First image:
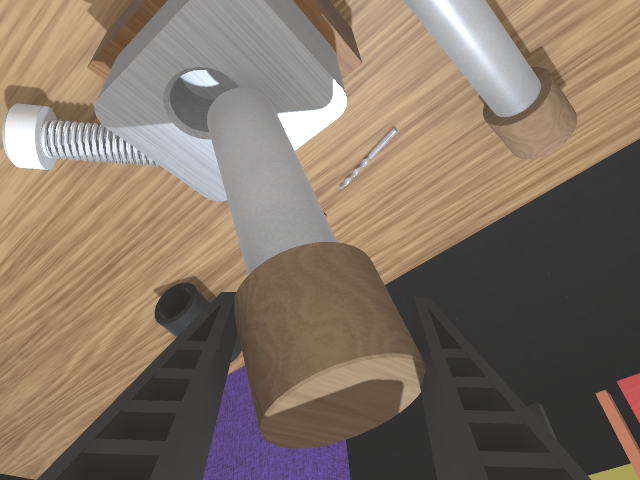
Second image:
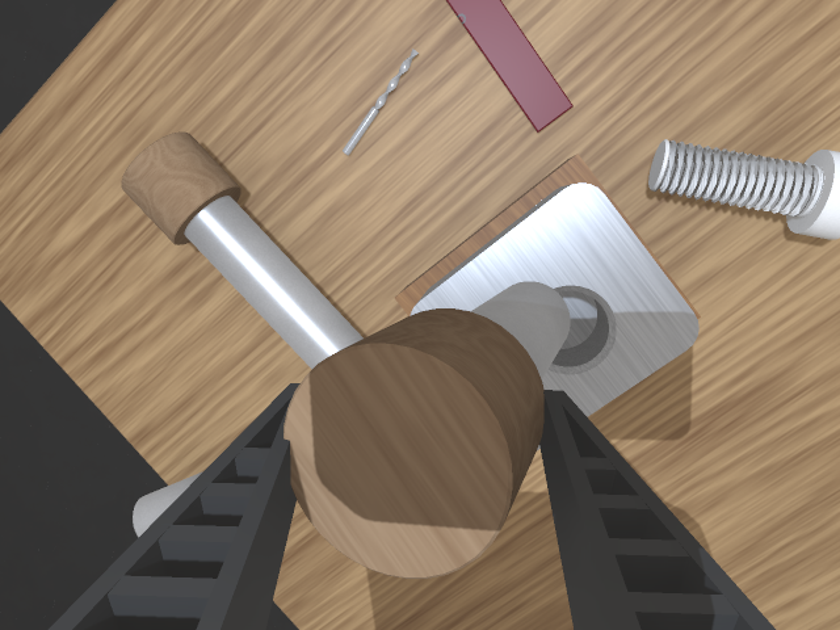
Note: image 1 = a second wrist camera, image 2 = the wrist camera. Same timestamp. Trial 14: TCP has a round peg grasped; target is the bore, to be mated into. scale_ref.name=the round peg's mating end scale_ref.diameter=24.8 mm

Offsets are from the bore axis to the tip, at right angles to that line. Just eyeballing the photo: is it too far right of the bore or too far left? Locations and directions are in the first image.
It's too far right.

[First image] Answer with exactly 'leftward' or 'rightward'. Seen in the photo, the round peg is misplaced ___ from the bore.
rightward

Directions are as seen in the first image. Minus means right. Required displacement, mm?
13 mm

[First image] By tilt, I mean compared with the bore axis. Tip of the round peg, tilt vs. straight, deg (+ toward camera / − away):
-3°

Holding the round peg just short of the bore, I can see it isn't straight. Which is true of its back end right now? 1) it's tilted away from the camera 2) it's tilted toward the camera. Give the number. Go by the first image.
2

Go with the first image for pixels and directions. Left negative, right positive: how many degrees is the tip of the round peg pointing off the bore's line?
-12°

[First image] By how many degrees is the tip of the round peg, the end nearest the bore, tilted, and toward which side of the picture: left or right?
12° to the left
